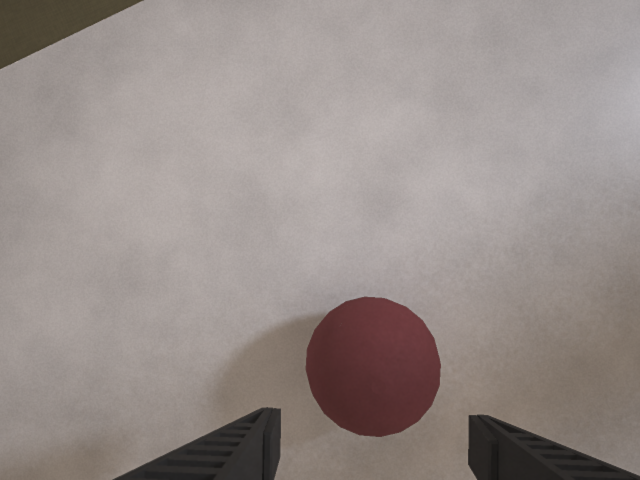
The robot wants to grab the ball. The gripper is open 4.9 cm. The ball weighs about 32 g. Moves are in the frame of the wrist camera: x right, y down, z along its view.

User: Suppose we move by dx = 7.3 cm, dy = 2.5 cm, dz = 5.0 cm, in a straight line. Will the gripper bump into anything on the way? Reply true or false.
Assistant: true
